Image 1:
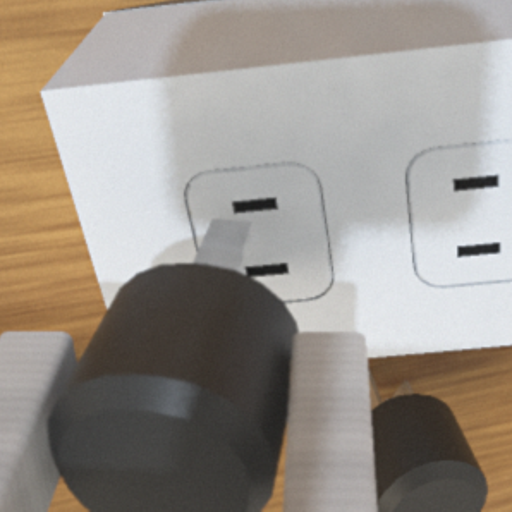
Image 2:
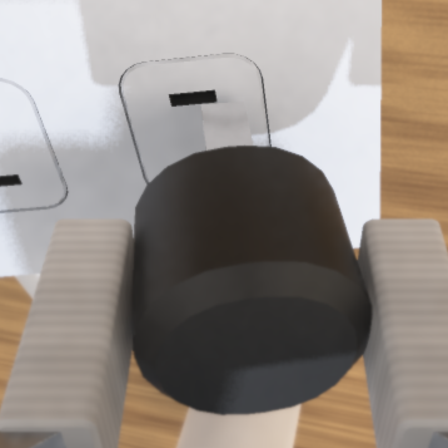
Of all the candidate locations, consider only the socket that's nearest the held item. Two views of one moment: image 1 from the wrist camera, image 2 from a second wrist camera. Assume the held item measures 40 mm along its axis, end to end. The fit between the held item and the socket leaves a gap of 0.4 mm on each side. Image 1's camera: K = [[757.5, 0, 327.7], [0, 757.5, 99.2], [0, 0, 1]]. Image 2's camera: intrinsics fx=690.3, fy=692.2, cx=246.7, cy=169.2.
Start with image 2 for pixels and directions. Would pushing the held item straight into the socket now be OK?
Not yet. Swing the held item's tail end 7° left, pivoting on its tip. Twist it 7° counterclockwise, as seen from its tail end. Move the held item 4 mm left and 1 mm away from the camera. Then guide it straight in.
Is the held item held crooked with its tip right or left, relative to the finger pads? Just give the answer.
left
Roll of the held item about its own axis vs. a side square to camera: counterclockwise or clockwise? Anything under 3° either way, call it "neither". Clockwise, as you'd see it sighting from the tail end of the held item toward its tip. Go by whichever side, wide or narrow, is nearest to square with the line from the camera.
clockwise
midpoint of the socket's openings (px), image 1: (261, 238)
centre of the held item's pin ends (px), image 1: (235, 255)
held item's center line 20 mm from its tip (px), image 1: (201, 348)
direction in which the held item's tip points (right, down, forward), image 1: [0.12, -0.44, 0.89]
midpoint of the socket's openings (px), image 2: (199, 131)
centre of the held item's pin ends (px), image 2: (223, 140)
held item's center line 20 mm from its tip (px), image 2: (237, 232)
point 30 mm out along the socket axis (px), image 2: (187, 279)
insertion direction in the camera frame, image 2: [0.00, -0.65, 0.76]
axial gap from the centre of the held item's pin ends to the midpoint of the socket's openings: 3 mm
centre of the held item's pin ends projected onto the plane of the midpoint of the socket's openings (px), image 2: (224, 127)
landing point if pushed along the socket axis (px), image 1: (237, 243)
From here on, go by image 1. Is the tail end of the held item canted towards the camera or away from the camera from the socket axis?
away
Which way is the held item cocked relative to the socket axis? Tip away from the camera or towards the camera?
towards
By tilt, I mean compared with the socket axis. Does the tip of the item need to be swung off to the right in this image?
No.
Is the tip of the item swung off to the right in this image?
Yes.
